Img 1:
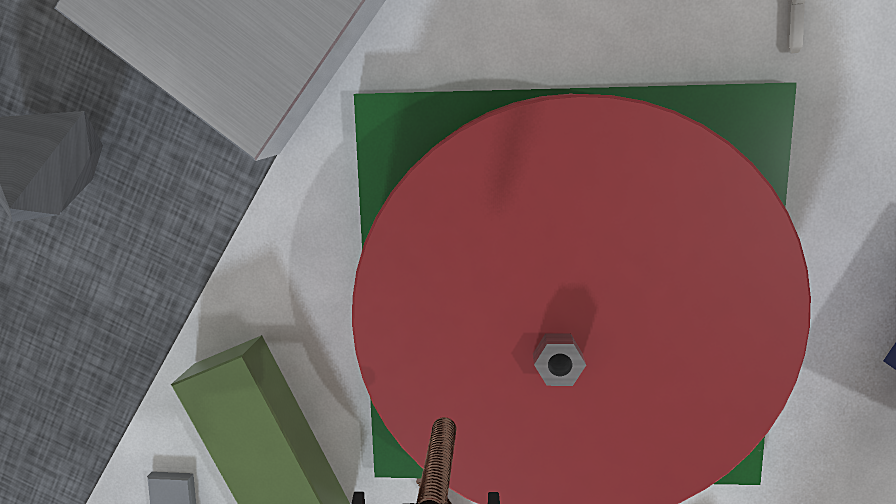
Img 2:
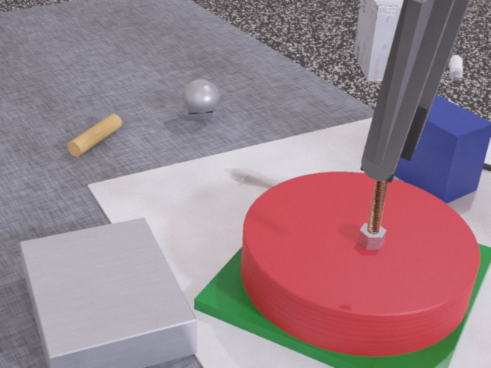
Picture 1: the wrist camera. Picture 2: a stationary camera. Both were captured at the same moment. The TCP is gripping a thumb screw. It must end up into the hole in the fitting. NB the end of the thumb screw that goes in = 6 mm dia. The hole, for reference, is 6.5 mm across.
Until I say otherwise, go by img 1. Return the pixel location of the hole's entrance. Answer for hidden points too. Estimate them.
(560, 364)
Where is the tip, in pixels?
(444, 427)
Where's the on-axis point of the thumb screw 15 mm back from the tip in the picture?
(438, 460)
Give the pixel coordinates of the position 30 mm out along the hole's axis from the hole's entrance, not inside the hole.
(571, 416)
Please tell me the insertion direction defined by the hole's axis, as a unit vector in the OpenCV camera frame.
[0.08, -0.23, 0.97]
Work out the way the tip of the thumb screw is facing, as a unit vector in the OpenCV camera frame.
[0.08, -0.23, 0.97]
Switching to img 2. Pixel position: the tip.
(373, 229)
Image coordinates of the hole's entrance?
(373, 230)
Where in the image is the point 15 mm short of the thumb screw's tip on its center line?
(377, 203)
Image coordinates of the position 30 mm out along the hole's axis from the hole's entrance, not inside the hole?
(381, 181)
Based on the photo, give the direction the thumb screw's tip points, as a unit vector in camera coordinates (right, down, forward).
[-0.04, 0.83, 0.55]
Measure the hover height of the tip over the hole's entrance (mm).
22
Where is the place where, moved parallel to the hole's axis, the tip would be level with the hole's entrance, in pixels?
(366, 266)
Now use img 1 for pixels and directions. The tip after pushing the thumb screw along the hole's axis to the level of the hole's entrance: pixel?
(450, 389)
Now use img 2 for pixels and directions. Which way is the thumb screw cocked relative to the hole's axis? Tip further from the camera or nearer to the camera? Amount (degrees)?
0.1° further
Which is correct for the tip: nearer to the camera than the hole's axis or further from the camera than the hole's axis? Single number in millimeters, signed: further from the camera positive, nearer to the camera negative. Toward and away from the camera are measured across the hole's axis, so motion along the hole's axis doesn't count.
-30
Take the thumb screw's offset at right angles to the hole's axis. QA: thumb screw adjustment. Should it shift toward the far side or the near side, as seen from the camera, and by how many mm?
Far side, 30 mm
